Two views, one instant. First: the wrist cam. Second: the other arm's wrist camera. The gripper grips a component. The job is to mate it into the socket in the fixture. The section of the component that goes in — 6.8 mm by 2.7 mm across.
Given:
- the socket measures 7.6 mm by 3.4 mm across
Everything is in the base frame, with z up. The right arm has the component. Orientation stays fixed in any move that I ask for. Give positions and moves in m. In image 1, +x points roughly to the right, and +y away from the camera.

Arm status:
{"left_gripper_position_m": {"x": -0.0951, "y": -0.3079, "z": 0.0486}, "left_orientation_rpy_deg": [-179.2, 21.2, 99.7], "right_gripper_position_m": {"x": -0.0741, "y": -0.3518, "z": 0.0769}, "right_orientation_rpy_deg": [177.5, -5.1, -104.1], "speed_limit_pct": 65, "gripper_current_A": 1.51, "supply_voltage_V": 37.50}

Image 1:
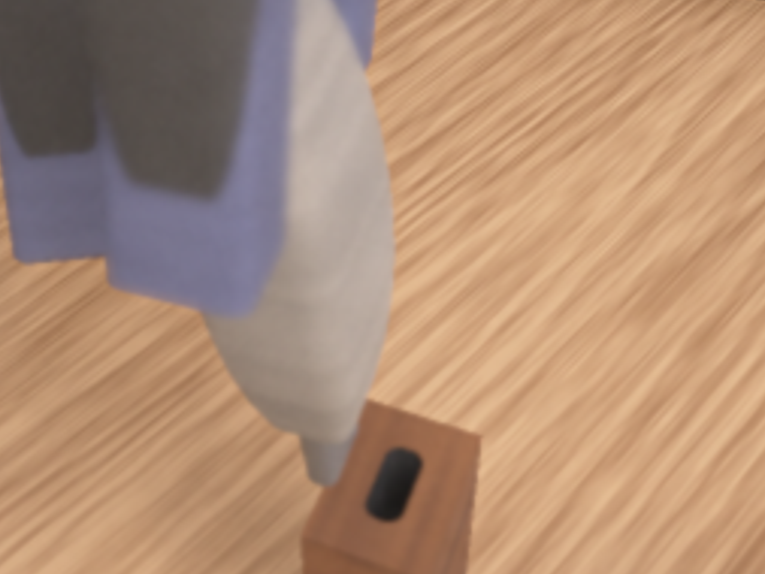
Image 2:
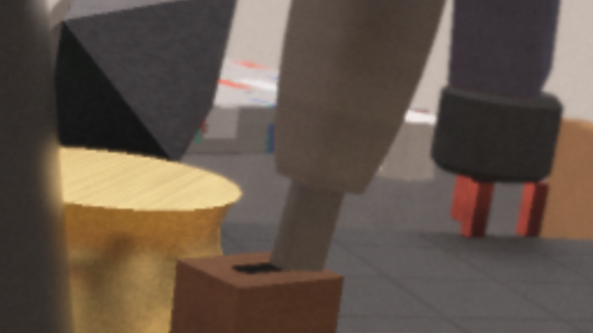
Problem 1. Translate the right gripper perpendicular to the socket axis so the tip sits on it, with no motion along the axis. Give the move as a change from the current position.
{"x": 0.0051, "y": -0.0018, "z": 0.0000}
